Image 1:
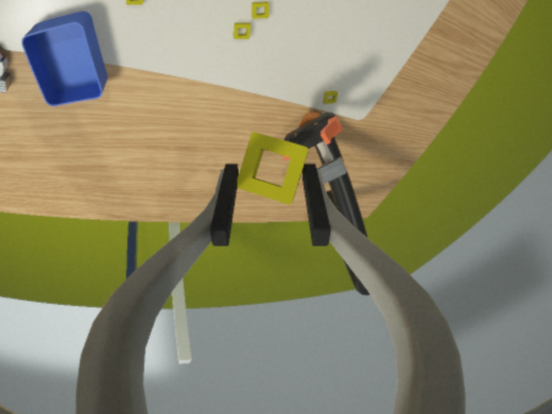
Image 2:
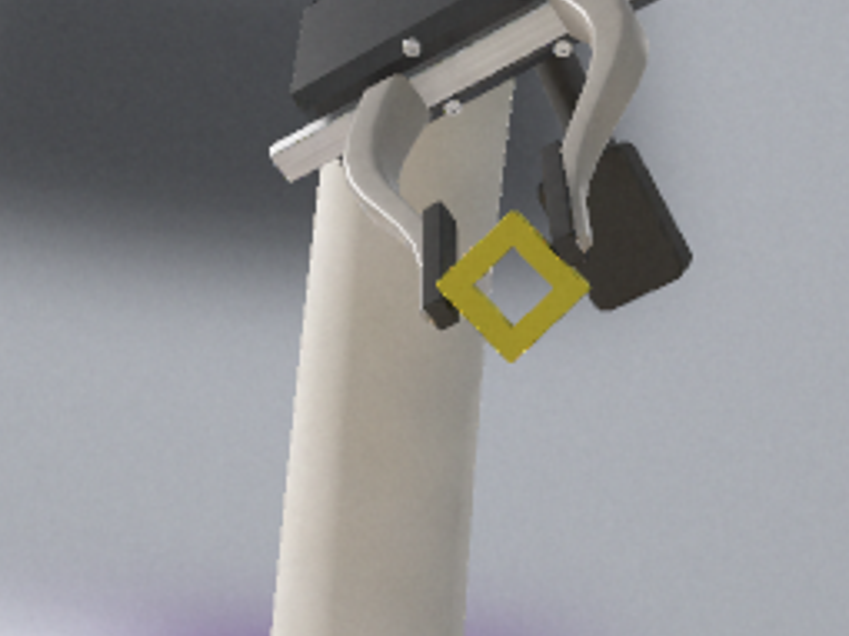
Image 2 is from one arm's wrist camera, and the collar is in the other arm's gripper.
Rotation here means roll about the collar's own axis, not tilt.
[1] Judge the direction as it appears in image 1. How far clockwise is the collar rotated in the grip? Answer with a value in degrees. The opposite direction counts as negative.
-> 17
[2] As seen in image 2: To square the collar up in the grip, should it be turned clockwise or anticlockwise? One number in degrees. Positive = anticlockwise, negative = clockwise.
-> -17
